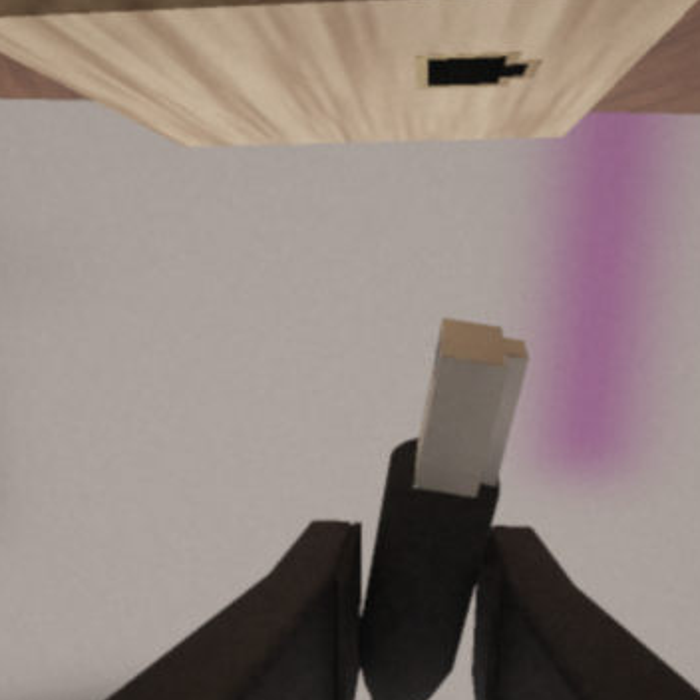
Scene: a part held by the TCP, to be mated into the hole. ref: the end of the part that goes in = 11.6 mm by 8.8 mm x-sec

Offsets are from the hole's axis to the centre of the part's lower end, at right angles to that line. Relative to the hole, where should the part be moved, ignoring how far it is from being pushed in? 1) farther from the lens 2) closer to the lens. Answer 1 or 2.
1

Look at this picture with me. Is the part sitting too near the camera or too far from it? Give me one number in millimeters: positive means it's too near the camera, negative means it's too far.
+3.8 mm

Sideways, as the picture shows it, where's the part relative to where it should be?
Too far right

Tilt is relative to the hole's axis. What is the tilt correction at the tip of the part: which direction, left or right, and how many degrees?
Left, 9.3°

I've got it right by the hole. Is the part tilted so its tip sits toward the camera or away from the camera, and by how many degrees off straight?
Tip toward the camera, 15.1°
